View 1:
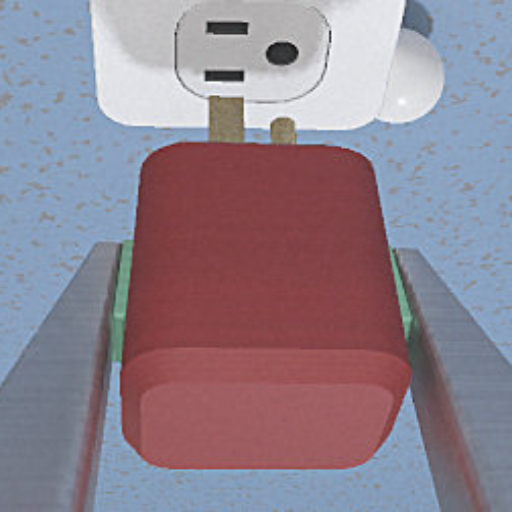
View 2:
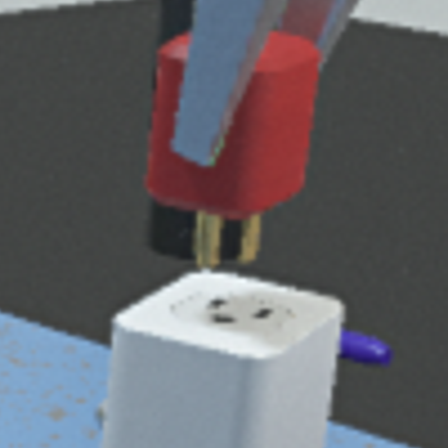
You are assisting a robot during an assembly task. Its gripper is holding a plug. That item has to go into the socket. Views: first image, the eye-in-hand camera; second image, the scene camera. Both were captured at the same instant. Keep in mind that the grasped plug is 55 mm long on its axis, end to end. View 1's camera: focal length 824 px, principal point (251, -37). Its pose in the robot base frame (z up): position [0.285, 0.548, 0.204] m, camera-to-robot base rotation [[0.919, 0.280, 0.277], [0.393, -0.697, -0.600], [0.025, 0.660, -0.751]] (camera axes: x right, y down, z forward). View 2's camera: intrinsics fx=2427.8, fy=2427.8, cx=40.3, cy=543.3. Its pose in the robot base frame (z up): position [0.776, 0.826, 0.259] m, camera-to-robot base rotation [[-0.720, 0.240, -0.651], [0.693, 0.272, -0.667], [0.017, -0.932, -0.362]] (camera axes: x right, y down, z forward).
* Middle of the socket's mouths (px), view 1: (252, 53)
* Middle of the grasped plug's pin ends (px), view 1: (251, 122)
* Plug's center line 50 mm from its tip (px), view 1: (261, 394)
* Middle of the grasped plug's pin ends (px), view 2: (216, 259)
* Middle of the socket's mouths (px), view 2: (231, 313)
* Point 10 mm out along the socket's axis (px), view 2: (236, 274)
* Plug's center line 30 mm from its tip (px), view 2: (230, 141)
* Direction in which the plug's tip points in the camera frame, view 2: [-0.09, 0.92, 0.39]
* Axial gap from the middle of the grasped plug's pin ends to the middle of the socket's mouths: 12.6 mm
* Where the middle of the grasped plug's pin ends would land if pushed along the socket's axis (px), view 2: (210, 308)
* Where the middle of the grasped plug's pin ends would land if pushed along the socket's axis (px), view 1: (249, 74)

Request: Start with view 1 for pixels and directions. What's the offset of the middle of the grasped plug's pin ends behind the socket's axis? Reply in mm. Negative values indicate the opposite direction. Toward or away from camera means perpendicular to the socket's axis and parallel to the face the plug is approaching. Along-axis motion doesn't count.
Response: 5.8

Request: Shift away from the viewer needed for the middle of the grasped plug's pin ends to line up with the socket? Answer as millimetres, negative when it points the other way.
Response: -5.8

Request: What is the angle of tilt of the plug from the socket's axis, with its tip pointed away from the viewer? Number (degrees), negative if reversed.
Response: 0
